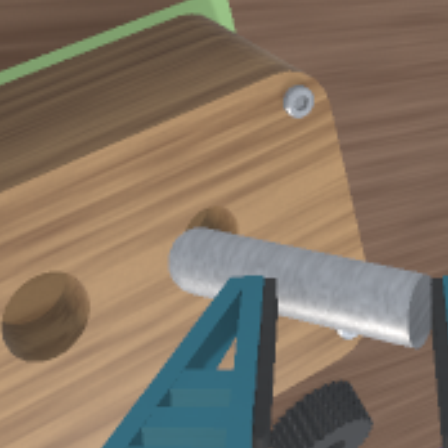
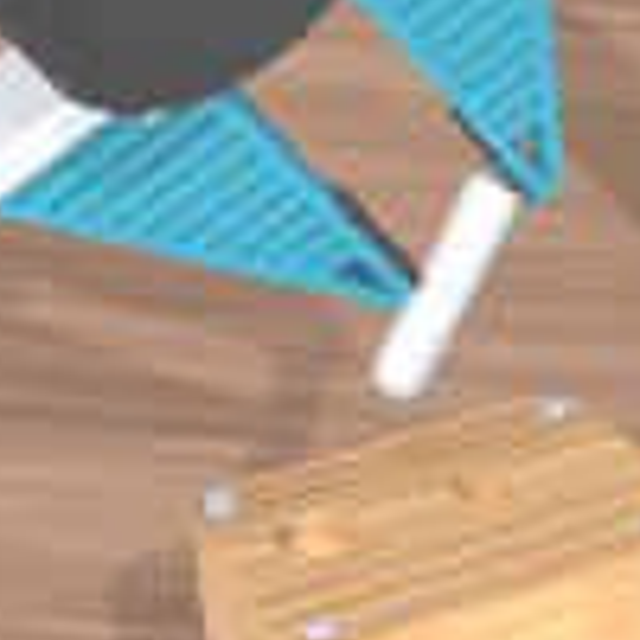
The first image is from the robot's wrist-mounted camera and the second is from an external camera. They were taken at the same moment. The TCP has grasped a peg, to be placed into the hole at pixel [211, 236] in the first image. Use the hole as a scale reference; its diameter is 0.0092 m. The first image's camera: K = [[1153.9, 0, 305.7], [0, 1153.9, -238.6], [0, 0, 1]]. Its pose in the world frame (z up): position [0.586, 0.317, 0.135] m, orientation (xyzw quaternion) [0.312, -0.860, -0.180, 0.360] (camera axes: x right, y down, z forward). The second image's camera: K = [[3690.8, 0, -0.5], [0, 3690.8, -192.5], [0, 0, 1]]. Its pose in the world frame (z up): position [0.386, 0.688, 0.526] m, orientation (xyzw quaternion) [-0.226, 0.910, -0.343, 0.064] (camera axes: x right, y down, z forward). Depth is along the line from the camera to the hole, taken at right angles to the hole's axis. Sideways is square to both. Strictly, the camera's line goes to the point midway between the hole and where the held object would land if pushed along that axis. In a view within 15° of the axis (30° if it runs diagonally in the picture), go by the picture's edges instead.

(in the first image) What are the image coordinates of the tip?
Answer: (174, 255)

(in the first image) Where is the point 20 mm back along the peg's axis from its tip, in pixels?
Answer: (300, 283)

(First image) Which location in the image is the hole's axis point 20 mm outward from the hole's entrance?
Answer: (268, 293)

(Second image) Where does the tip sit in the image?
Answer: (388, 394)

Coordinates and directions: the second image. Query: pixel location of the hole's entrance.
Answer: (482, 485)

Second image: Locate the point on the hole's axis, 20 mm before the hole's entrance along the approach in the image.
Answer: (469, 366)

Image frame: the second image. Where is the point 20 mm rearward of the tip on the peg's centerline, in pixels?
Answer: (448, 279)

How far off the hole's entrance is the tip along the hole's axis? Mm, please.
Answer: 14.5 mm

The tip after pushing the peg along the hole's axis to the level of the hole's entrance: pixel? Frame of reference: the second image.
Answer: (399, 479)

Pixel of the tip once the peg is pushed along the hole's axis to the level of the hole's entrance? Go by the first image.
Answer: (138, 215)

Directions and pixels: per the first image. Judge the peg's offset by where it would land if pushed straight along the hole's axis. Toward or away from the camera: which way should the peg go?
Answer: Away from the camera

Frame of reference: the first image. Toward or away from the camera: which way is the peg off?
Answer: Toward the camera

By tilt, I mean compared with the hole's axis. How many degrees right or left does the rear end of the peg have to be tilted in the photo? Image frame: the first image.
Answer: 26° left.

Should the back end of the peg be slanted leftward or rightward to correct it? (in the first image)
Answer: It should be slanted leftward.

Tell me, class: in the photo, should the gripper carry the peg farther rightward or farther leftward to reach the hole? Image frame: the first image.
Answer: It should carry it farther rightward.

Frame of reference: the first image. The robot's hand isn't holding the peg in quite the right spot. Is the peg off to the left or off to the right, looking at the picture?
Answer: It's off to the left.

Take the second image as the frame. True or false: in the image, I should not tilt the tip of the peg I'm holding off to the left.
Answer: True
